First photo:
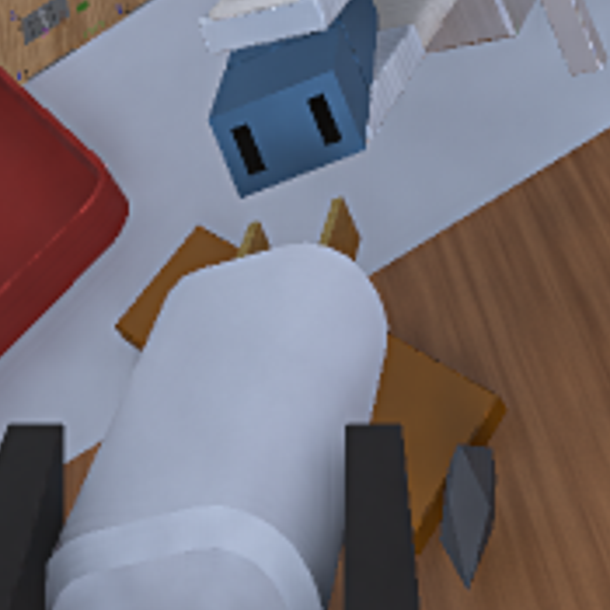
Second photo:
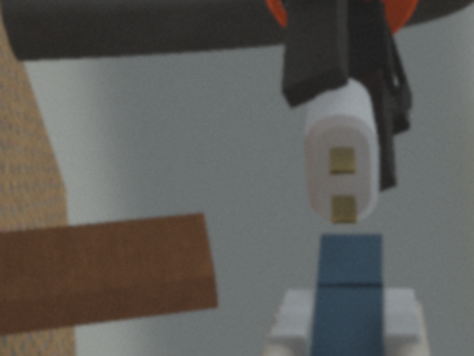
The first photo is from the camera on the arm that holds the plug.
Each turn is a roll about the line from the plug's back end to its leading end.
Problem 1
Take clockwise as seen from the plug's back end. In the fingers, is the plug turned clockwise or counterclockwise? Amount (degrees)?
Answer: 23.7 degrees counterclockwise
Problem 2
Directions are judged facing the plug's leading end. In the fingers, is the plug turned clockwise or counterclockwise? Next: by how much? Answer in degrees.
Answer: 23.7 degrees clockwise
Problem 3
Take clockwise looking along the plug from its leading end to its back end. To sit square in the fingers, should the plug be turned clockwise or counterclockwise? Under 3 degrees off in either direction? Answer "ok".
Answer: counterclockwise
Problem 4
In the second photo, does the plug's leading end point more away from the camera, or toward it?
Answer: toward
